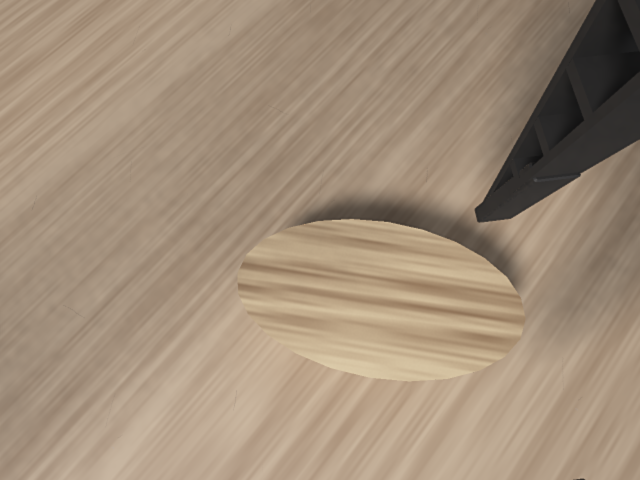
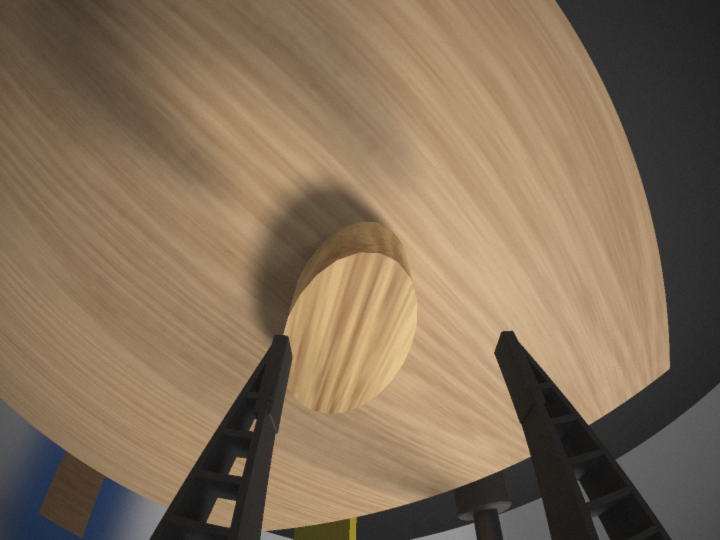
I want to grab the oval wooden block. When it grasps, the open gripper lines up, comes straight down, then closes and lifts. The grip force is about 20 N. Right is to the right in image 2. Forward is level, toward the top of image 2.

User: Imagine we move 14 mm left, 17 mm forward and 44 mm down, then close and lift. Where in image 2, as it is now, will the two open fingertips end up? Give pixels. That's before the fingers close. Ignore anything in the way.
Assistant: (273, 253) and (448, 251)

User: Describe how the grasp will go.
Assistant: It slips out as the fingers close.

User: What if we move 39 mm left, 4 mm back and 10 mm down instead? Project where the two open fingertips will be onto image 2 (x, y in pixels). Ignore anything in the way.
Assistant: (212, 332) and (401, 335)

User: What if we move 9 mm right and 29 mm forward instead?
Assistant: (306, 286) and (537, 283)

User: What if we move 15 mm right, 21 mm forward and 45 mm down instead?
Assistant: (333, 244) and (503, 245)

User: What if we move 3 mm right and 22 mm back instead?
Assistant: (303, 381) and (489, 376)
